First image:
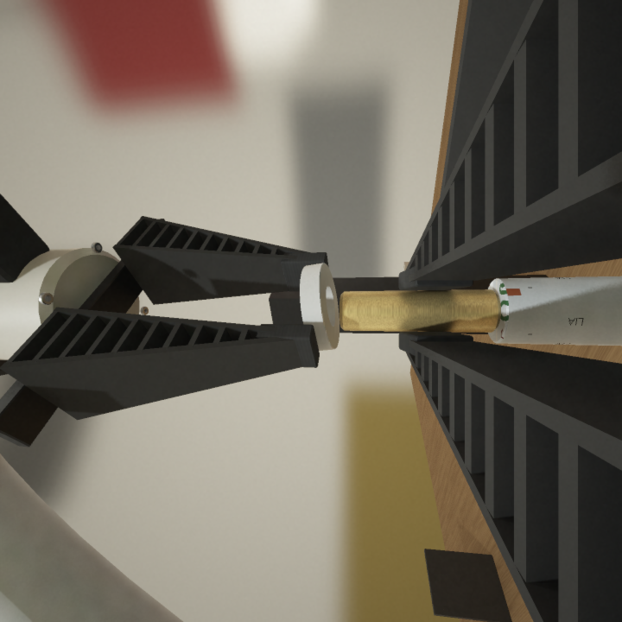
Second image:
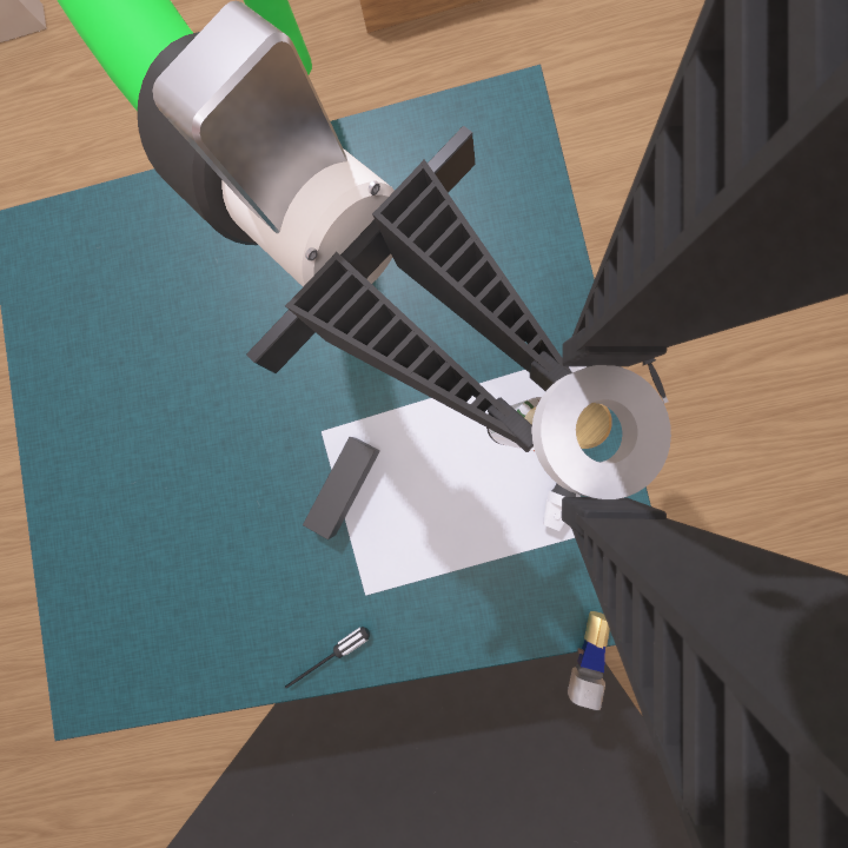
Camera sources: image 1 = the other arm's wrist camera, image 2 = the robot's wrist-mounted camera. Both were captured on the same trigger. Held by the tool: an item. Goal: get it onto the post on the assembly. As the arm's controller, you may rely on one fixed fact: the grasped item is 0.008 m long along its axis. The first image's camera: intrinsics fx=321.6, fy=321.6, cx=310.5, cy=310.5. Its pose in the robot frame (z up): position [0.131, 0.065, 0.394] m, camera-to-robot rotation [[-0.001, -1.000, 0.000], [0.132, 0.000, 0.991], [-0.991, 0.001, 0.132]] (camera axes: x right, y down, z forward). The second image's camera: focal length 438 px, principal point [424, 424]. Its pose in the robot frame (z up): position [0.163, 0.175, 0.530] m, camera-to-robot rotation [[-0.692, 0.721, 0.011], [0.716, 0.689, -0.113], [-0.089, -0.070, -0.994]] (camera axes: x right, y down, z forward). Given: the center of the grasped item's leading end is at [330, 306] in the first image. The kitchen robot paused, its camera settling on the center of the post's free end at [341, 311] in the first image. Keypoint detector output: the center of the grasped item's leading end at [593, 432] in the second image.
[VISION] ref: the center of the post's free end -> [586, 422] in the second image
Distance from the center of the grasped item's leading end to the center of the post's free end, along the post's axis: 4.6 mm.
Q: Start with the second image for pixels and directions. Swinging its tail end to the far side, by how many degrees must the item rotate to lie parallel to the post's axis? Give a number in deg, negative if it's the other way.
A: -7

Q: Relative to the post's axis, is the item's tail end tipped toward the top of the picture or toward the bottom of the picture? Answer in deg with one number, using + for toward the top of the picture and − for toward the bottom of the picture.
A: 3

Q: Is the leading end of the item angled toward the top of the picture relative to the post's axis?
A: No

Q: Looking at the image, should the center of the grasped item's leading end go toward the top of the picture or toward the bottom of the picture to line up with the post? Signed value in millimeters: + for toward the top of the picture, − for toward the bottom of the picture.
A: 3.1
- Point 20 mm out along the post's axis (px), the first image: [293, 311]
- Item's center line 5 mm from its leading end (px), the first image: [319, 307]
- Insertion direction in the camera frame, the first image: [0.98, 0.00, -0.21]
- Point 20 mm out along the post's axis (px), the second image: [613, 420]
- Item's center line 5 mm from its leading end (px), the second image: [601, 431]
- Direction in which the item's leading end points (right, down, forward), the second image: [-0.08, 0.07, 0.99]
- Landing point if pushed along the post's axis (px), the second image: [587, 432]
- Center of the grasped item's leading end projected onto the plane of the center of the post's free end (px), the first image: [342, 306]
